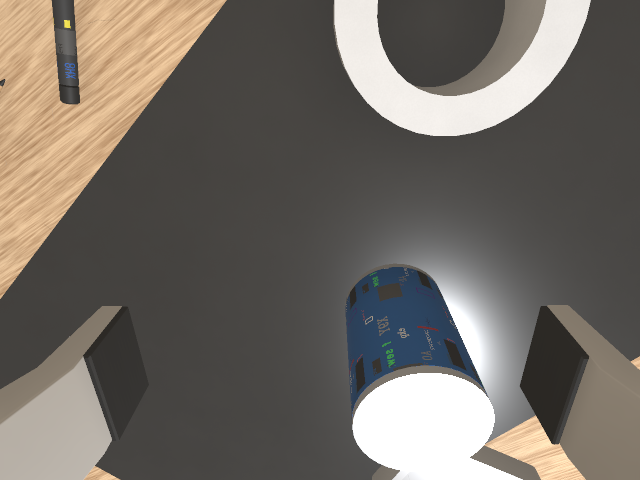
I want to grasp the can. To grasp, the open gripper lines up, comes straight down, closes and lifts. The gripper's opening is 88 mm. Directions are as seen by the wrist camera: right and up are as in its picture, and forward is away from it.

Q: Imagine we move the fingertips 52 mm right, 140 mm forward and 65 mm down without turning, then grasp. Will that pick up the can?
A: Yes.

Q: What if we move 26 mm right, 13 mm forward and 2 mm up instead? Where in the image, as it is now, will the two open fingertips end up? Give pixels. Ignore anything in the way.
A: (262, 324) and (604, 324)

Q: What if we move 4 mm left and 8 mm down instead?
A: (122, 383) and (511, 384)
